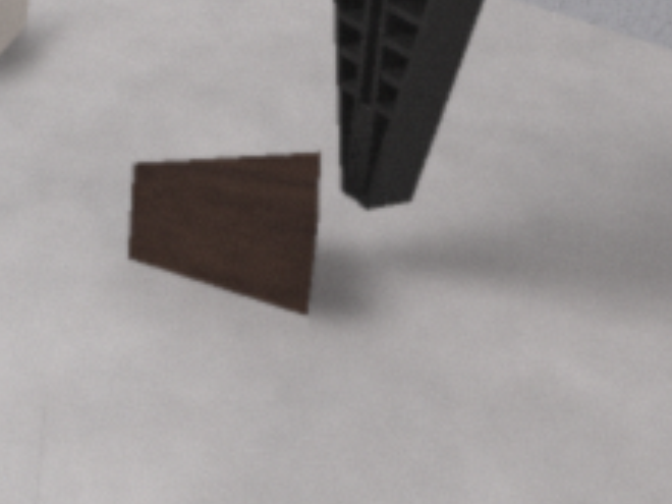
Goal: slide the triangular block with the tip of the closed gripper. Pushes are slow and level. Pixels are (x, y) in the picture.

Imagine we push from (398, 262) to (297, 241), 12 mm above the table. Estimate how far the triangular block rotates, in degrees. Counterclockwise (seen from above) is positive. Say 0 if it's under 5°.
0
